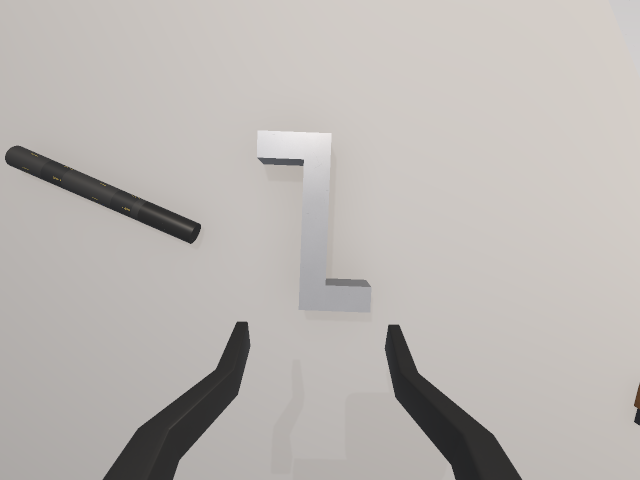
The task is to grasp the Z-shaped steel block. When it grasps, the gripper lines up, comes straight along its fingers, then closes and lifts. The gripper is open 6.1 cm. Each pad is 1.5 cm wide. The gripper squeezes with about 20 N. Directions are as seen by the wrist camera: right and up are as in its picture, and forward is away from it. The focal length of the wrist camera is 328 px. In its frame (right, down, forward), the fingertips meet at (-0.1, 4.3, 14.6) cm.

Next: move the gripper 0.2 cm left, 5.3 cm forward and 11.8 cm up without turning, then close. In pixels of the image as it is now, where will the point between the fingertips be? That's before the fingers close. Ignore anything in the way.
(314, 115)

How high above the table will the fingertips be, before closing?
4.5 cm

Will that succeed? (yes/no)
no

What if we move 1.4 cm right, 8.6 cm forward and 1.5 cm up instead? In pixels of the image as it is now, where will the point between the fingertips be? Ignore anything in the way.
(338, 278)

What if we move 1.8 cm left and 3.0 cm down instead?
(276, 402)

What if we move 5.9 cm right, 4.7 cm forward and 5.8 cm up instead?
(419, 214)

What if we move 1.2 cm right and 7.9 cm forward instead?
(335, 302)
